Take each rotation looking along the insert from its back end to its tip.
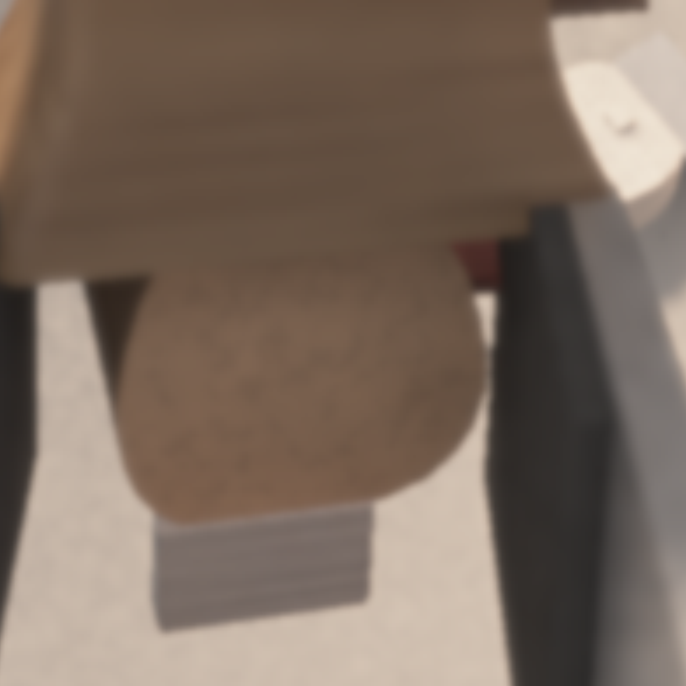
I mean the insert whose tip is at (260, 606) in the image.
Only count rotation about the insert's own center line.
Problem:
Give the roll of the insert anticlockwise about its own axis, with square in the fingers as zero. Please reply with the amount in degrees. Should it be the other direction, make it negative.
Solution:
14

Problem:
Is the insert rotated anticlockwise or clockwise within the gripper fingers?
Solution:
anticlockwise
